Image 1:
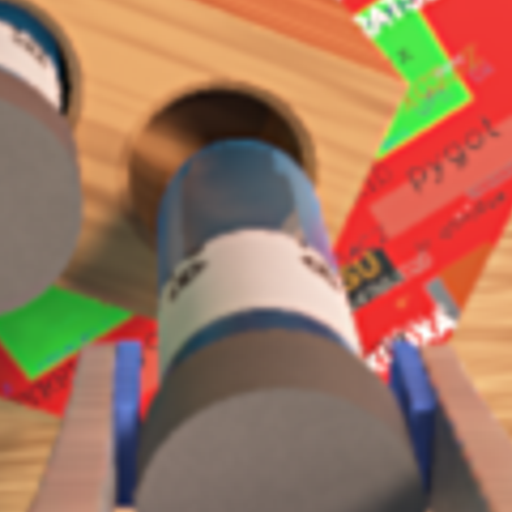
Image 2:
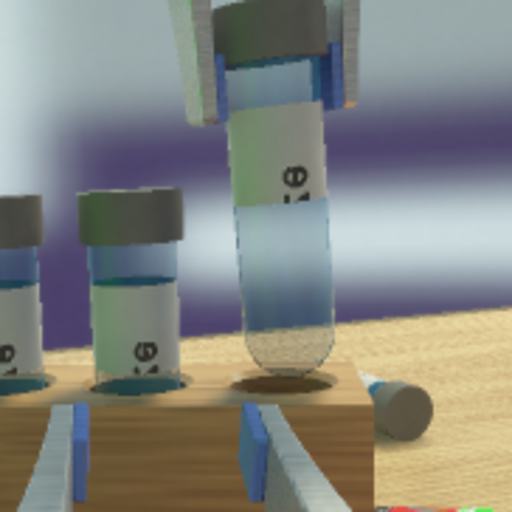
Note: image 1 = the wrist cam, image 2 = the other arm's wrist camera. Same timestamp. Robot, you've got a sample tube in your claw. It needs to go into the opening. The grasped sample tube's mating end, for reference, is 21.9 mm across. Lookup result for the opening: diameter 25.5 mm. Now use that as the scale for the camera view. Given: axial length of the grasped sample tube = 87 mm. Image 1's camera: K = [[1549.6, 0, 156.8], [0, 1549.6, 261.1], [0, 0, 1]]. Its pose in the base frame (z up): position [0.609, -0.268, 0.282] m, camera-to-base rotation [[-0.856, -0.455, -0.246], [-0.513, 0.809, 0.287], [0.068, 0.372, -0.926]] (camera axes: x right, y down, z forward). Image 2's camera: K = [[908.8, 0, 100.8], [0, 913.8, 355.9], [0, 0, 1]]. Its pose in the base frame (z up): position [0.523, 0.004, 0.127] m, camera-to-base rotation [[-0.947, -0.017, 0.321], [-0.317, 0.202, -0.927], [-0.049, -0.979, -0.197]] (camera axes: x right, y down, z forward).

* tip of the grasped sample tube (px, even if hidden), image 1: (235, 194)
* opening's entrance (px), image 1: (217, 177)
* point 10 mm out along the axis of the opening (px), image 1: (225, 201)
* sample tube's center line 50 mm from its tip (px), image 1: (256, 345)
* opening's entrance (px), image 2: (279, 380)
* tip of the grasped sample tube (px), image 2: (292, 375)
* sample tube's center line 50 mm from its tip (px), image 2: (277, 169)
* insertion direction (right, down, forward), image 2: [0.05, 0.98, 0.20]
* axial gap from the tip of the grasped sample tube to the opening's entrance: 0.0015 m
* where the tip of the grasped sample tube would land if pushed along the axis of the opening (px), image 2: (292, 381)
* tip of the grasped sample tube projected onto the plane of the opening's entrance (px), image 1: (234, 191)
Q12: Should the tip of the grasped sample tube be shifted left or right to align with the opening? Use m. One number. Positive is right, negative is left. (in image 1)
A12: -0.0017
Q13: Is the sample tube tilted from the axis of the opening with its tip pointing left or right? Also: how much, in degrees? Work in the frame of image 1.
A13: right, 4 degrees
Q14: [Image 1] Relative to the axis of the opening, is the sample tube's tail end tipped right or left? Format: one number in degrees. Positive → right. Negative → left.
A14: -4
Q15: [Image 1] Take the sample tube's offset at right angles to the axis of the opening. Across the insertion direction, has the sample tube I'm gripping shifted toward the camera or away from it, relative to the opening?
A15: It has shifted away from the camera.
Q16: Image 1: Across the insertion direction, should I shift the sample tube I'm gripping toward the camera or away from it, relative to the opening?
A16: I should shift it toward the camera.
